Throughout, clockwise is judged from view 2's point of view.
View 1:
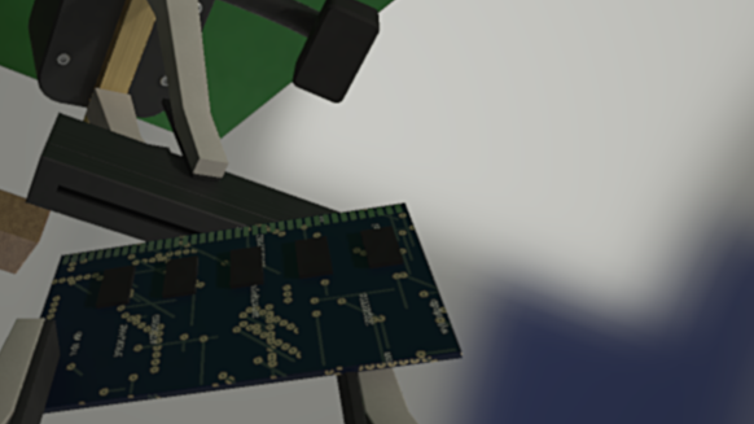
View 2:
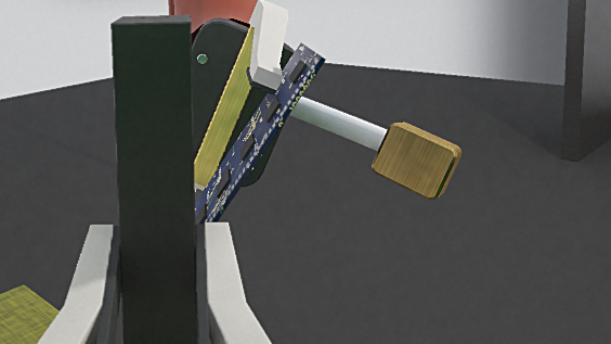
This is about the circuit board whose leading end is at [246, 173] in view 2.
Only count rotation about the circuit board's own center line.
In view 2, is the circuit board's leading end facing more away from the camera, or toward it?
toward

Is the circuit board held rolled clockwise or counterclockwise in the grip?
clockwise
